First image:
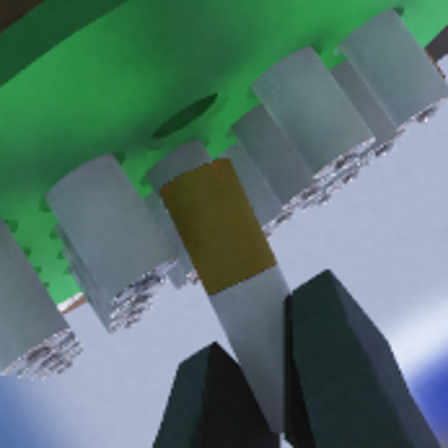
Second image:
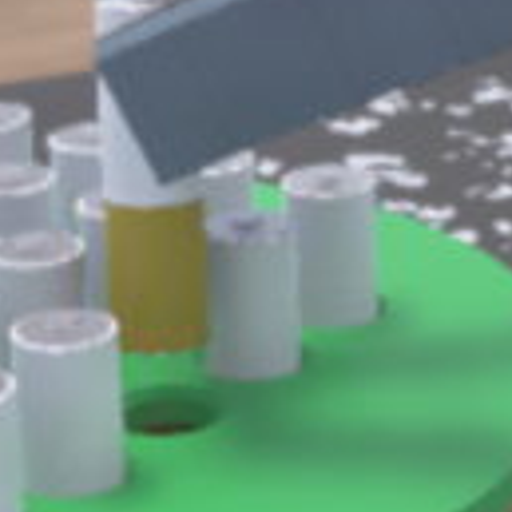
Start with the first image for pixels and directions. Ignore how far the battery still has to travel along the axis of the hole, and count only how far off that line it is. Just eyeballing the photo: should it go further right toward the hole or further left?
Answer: It should go further right.

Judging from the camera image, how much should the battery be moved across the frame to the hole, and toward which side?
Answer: 4 mm toward the right

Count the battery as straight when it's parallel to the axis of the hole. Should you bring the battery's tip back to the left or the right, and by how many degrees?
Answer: The left, 9°

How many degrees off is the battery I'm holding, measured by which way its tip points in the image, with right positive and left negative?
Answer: 9°

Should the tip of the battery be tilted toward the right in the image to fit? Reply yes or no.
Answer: no

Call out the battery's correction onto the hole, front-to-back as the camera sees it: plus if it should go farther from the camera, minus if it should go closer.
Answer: -2 mm

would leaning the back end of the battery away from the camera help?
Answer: no

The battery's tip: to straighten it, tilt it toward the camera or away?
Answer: Away, by 3°.
